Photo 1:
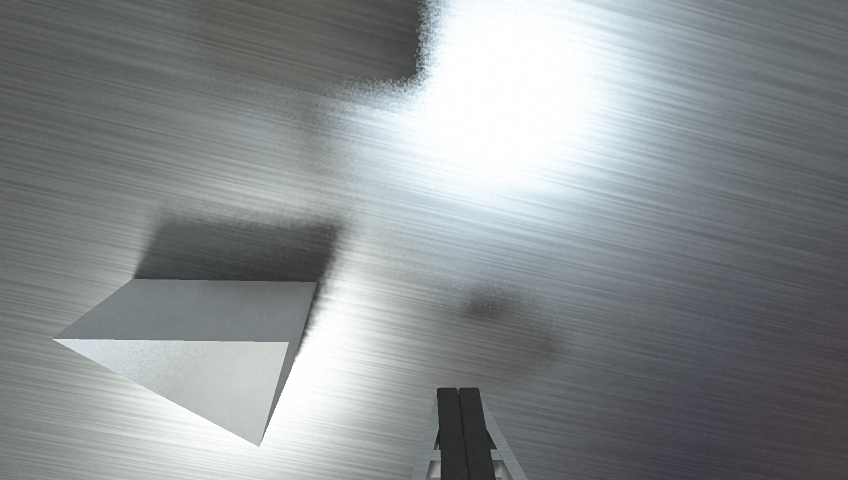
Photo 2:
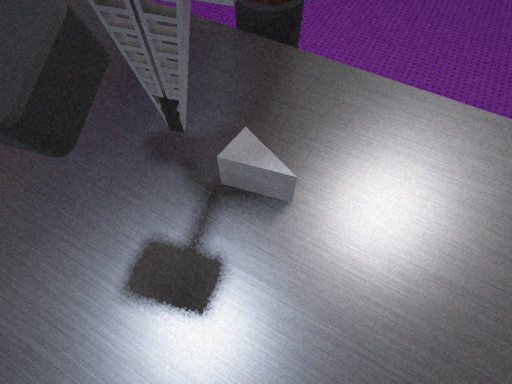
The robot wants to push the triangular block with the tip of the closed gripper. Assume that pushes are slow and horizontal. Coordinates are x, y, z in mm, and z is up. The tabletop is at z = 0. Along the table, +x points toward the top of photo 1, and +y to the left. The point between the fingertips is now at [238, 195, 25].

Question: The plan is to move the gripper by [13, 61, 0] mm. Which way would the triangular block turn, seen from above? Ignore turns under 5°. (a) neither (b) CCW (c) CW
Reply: a
